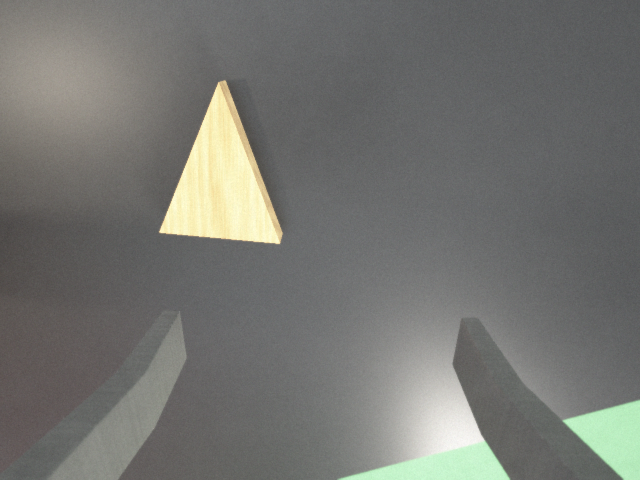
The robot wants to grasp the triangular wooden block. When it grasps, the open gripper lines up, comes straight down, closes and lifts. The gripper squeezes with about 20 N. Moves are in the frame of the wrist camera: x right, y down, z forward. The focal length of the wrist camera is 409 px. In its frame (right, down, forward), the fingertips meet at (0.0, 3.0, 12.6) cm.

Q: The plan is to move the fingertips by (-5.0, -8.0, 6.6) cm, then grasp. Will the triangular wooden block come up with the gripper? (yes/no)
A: no

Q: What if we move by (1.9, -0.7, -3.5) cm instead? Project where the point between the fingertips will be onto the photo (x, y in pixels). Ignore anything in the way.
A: (405, 343)

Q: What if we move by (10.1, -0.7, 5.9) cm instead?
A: (542, 291)
